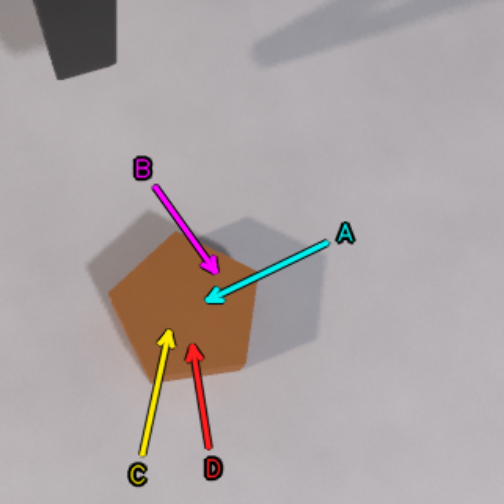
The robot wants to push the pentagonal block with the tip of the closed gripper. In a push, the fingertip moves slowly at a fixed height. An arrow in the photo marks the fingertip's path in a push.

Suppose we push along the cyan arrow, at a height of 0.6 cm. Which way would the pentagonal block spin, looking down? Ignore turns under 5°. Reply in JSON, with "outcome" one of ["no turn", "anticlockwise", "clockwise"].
{"outcome": "no turn"}
